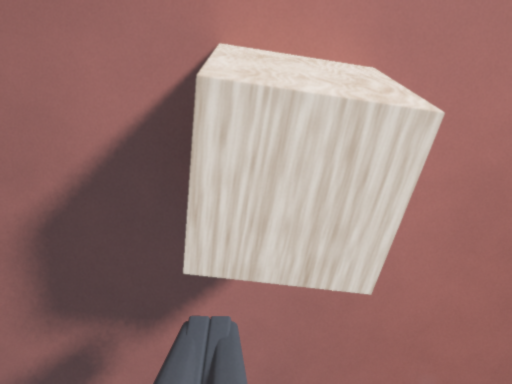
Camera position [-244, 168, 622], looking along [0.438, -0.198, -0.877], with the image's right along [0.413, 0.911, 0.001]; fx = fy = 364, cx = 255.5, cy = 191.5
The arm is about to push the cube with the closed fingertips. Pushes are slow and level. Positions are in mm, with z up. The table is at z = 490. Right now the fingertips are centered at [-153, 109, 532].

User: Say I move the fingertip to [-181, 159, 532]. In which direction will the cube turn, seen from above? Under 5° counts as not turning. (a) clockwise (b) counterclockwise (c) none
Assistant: b

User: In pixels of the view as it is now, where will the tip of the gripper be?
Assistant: [318, 227]
